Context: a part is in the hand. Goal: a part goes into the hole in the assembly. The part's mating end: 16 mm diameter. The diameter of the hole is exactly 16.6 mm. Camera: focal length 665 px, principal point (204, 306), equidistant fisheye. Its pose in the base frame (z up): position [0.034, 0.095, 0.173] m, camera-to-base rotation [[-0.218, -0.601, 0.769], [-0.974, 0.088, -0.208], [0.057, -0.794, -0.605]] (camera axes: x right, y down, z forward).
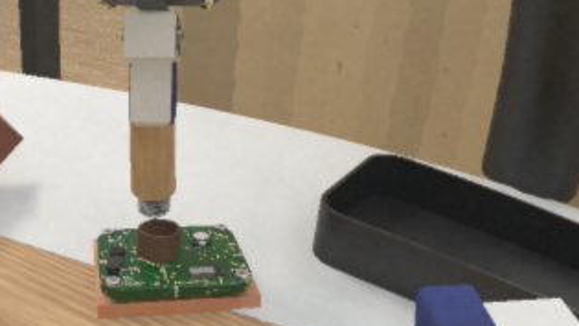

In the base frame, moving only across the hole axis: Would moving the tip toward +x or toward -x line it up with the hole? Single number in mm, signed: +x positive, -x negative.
-17.4
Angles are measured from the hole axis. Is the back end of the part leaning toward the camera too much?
Yes
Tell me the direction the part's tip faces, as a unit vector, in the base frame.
[0.09, -0.05, -0.99]
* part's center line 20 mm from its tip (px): (153, 172)
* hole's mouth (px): (159, 227)
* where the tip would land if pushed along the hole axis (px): (153, 211)
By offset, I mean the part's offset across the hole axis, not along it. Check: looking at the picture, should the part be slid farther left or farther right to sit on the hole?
Farther right
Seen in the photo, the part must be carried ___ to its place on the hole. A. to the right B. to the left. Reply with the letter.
A
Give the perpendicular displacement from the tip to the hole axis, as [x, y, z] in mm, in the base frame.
[-17.4, 0.3, 1.5]
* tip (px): (153, 208)
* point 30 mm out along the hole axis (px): (160, 164)
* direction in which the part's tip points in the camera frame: [-0.03, 0.73, 0.68]
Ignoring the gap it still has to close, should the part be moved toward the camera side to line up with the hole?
Yes
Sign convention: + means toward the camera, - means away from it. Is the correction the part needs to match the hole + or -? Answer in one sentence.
The correction is +.
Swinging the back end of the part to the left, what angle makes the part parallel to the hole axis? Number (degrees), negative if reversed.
-1
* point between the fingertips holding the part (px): (154, 119)
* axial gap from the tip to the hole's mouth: 1.5 mm
